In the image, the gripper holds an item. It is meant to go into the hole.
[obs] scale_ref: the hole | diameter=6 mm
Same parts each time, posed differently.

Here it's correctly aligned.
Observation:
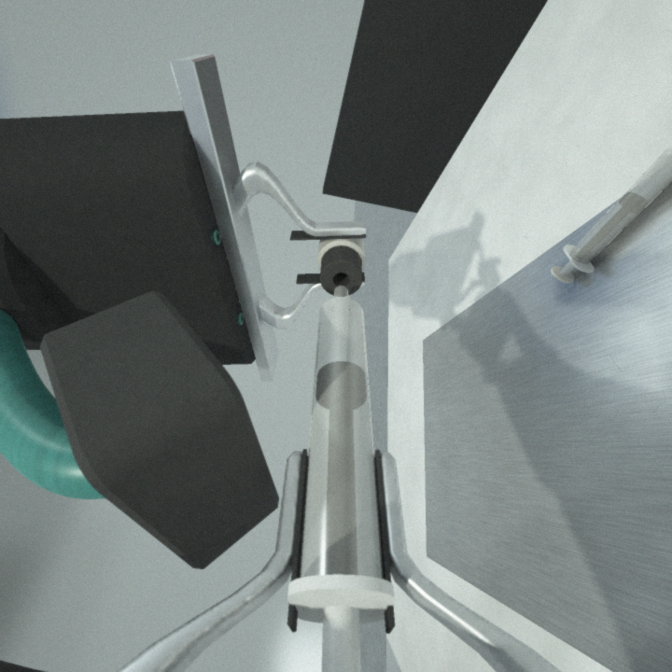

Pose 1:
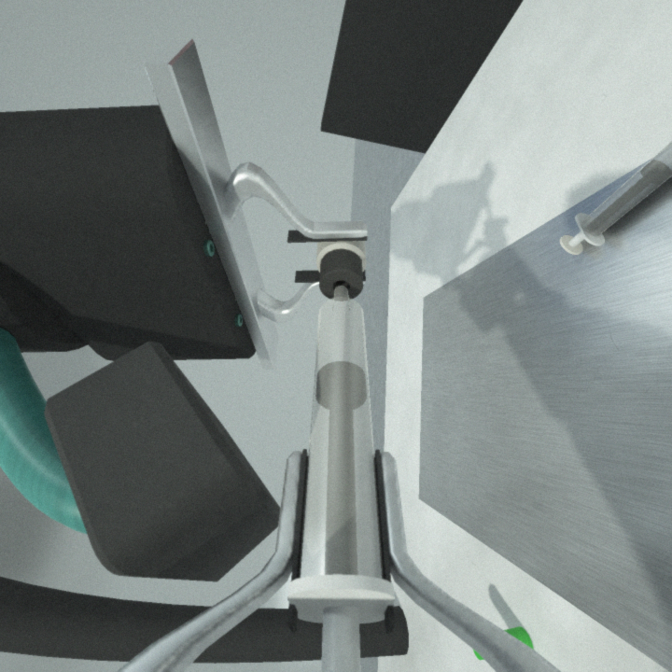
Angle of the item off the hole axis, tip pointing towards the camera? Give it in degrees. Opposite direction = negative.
-9.8
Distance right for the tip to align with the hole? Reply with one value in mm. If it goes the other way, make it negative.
0.0
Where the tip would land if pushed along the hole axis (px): [341, 286]

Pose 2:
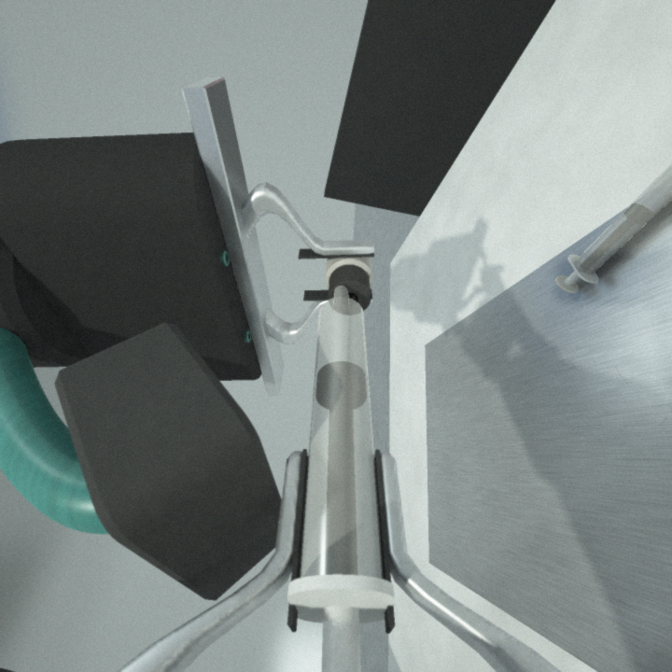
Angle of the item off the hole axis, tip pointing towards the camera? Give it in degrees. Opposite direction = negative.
0.0
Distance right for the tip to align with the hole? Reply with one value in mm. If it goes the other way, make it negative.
2.9
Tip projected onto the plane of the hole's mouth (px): [341, 287]

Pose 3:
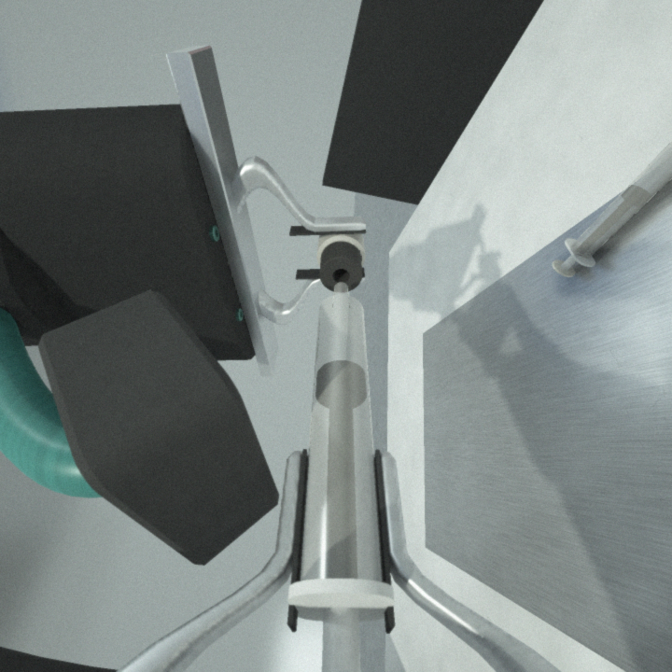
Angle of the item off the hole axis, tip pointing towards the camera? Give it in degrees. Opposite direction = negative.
0.1
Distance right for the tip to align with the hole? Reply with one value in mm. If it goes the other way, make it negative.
-0.1
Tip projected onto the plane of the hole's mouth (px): [341, 275]

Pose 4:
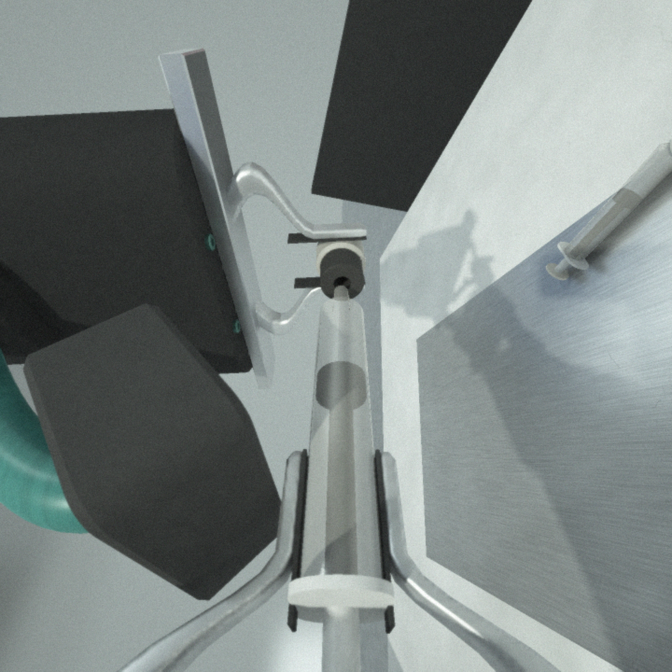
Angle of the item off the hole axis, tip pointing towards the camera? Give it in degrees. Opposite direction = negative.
-0.2
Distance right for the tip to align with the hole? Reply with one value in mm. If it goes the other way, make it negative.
0.5
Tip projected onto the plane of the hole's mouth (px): [341, 287]

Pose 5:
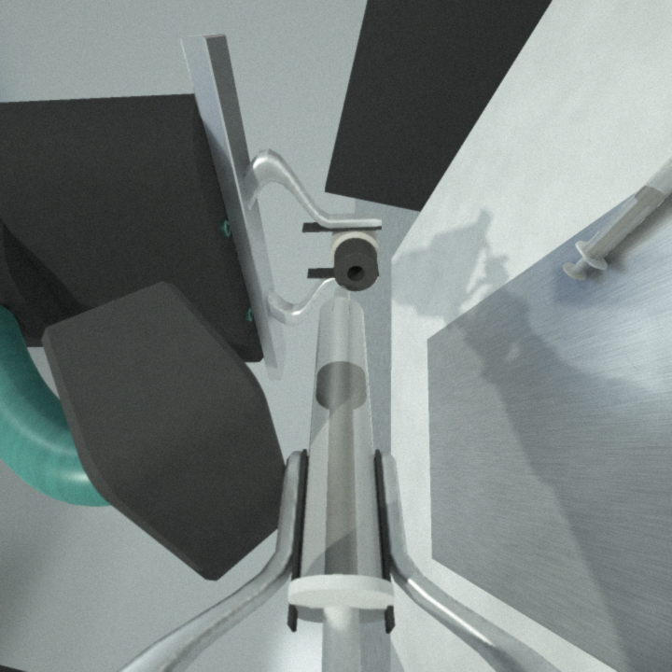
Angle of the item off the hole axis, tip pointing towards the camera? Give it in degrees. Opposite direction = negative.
0.0
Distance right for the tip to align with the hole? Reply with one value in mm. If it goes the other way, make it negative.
5.1
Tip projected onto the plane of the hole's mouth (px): [341, 284]
